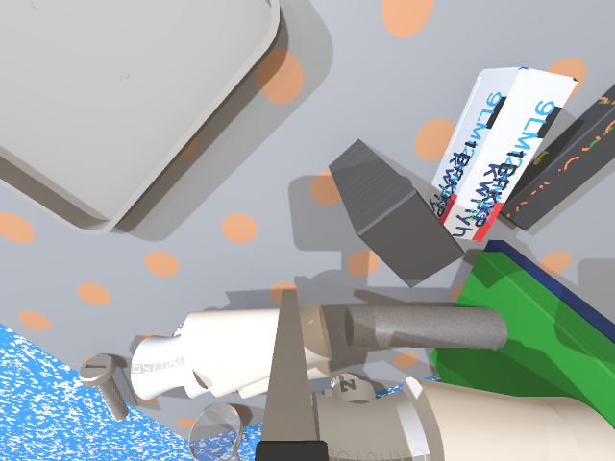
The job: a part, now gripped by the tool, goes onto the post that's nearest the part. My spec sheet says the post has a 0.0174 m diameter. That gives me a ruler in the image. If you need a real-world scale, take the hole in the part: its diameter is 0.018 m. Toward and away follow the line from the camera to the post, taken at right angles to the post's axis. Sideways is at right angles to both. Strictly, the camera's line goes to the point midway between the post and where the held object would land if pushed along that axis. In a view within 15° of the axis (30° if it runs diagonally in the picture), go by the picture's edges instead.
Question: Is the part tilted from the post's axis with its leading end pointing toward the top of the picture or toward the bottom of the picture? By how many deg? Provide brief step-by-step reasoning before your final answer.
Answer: Leading end at (324, 329)
50 mm back along its center line: (220, 351)
If it were straight, that would be at (211, 328)
The difference has a component of 24.4 px toward the bottom of the picture
At about 2.41 px/mm, that's 24.4 / 2.41 = 10.1 mm
Its back end leans asin(10.1 / 50) = 12° that way, so its leading end points toward the top of the picture
Answer: up, 12°
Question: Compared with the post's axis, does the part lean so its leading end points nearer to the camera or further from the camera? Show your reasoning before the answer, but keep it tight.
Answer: If it were straight, the part would be seen about 82° from end-on
It's seen about 95° from end-on
Its back end leans 95 - 82 = 13° further from the camera, so its leading end points nearer to the camera
Answer: nearer
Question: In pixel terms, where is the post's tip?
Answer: (348, 325)
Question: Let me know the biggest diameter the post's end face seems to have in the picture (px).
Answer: 41 px
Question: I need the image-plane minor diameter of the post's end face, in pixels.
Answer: 9 px
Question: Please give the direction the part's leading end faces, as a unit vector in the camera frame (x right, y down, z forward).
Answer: [0.97, -0.24, -0.10]
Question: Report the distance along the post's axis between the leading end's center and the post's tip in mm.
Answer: 10.4 mm
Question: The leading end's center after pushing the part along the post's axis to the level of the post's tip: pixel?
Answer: (348, 330)
